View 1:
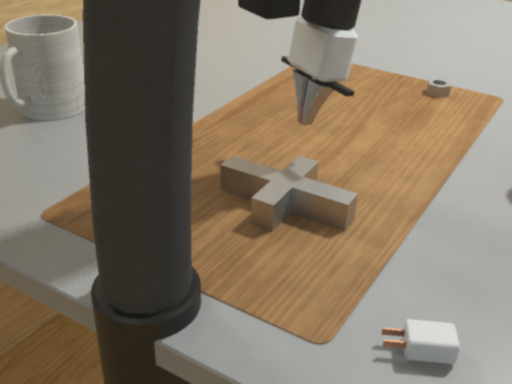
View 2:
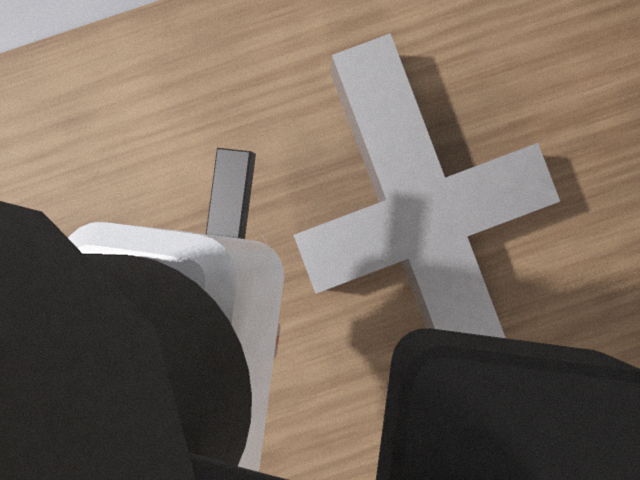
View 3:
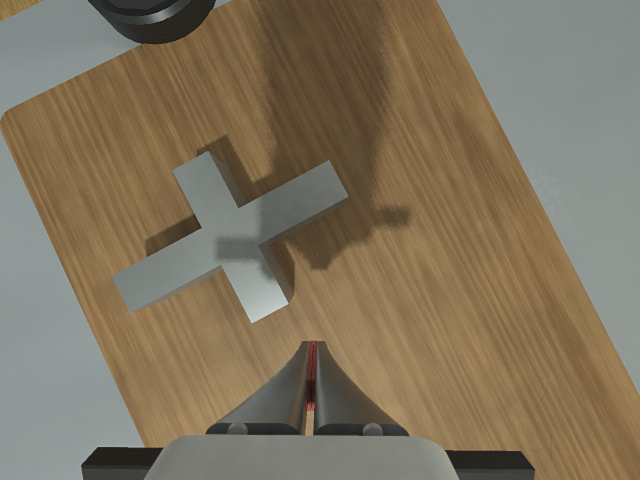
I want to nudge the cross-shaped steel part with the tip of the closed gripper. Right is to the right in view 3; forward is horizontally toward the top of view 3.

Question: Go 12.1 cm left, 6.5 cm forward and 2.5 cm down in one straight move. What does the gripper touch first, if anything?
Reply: Nothing
